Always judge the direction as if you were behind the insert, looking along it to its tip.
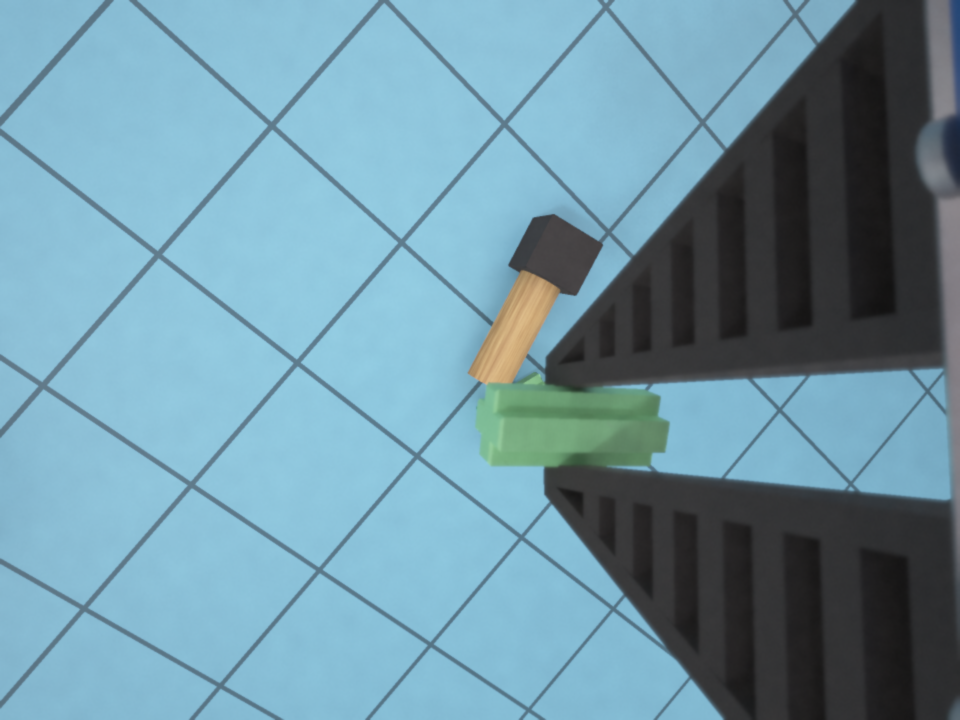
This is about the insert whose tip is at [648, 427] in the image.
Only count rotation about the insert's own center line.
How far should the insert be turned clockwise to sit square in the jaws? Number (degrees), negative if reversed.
-15
